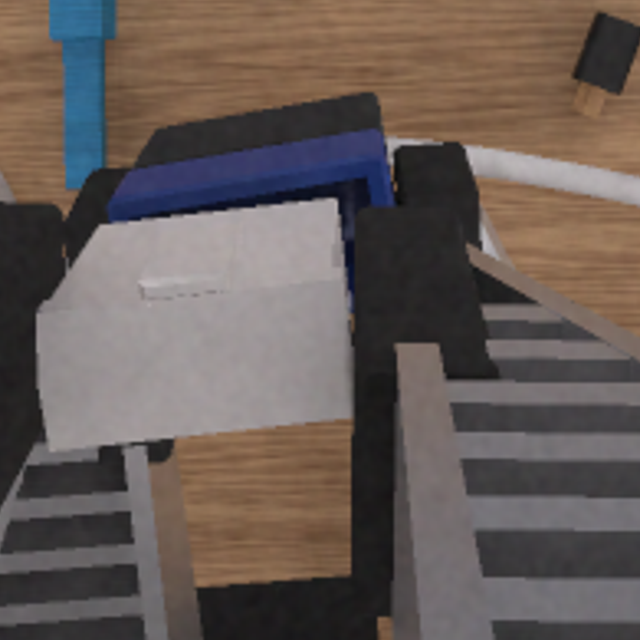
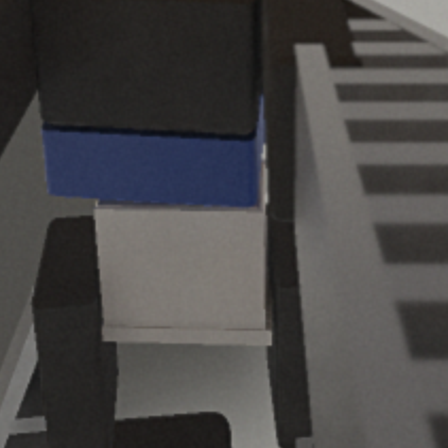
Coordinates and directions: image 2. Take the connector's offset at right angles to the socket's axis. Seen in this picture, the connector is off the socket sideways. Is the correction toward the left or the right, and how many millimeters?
Toward the left, 2.3 mm
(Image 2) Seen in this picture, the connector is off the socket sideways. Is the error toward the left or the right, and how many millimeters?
Toward the right, 2.3 mm
